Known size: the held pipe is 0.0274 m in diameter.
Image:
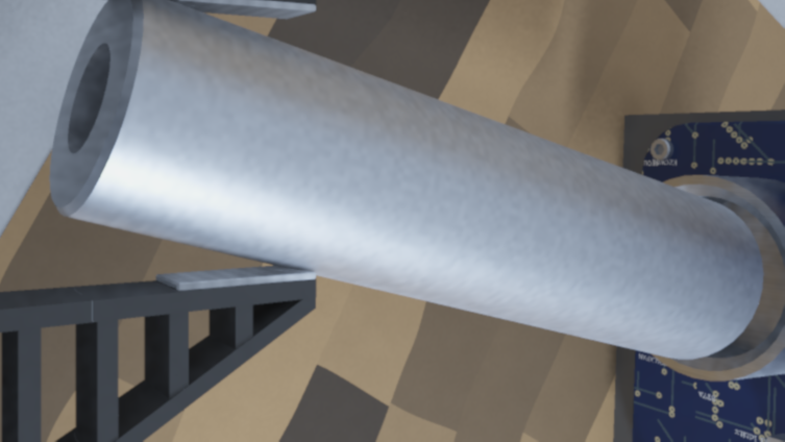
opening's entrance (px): (696, 276)
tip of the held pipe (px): (681, 276)
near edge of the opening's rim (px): (777, 273)
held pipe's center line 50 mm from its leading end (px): (456, 208)
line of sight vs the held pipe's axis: 36°
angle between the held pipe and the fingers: 15°
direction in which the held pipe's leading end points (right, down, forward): [0.87, 0.26, 0.42]
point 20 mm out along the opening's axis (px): (617, 278)

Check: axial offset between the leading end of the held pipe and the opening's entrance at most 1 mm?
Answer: no
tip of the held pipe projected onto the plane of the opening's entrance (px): (707, 275)
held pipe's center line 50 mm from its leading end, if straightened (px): (449, 284)

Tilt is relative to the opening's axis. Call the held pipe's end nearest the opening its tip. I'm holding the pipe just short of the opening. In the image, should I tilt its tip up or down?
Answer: Up
